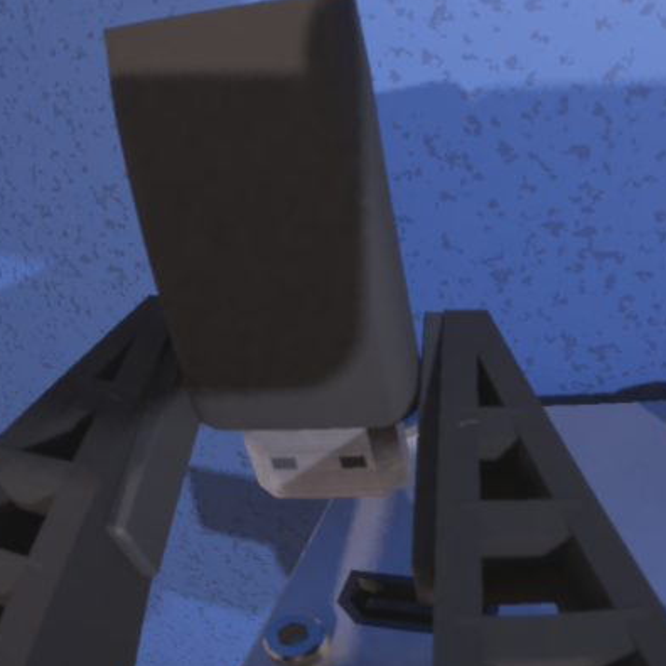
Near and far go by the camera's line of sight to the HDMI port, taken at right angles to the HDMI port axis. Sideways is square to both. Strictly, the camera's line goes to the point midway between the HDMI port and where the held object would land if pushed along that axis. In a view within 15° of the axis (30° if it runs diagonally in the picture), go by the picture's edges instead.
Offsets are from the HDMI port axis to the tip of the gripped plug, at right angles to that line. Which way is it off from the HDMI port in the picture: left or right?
Left
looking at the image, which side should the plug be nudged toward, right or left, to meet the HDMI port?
right
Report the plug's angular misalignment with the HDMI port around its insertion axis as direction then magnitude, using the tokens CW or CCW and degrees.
CCW 11.2
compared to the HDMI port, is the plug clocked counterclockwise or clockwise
counterclockwise
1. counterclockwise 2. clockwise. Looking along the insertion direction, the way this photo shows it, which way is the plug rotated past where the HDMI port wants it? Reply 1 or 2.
1
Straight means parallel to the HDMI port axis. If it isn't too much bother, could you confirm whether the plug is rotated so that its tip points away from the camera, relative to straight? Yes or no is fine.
No
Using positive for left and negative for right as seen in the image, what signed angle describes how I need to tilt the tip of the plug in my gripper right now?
-2.4°
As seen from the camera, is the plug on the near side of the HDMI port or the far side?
far
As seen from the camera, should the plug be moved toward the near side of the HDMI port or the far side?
near
